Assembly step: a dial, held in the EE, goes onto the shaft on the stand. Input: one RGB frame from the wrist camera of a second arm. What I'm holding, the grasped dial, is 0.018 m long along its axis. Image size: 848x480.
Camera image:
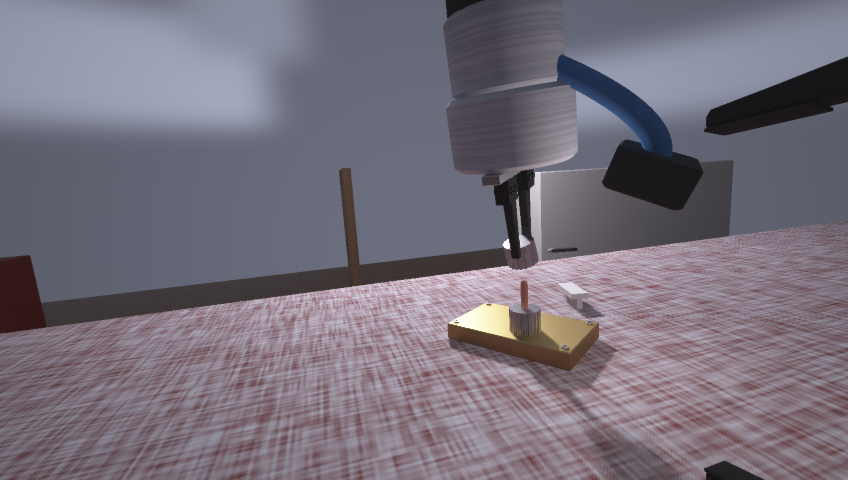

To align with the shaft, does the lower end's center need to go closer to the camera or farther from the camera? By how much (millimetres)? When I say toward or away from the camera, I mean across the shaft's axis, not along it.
Unclear from this view: probably between 15 mm closer and 3 mm closer. I'd look again from closer, or from another side.

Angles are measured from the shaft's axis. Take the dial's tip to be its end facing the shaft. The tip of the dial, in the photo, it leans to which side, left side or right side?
right

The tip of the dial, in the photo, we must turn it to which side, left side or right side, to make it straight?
left

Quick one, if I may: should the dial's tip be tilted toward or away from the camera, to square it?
Toward

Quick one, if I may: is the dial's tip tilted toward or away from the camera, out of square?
Away

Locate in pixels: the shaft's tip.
(523, 280)

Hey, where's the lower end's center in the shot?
(523, 262)

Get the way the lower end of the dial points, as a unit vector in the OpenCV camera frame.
[0.32, 0.89, 0.34]

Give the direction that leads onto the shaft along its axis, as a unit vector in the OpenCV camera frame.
[0.07, 0.99, 0.15]

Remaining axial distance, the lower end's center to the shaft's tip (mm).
12 mm

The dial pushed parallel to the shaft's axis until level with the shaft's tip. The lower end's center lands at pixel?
(523, 277)

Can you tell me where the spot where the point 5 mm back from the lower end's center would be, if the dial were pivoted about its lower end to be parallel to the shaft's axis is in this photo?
(523, 255)

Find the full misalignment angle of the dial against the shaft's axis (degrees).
19°
